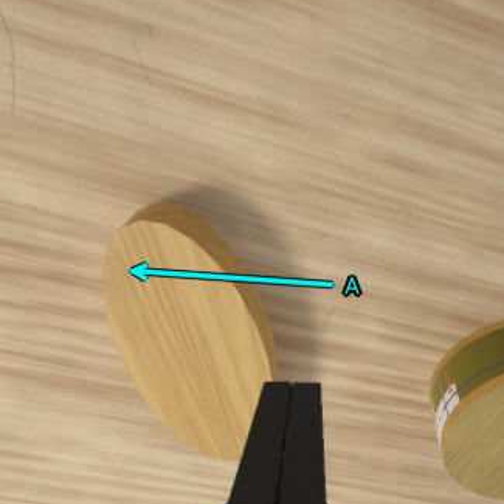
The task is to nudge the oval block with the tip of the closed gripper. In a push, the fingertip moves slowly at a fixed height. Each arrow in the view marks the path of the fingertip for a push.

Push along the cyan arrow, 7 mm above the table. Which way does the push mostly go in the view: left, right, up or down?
left

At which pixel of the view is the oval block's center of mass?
(201, 351)

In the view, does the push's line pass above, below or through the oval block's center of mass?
Above it

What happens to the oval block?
It slides, and turns counterclockwise by about 40° (seen from above).
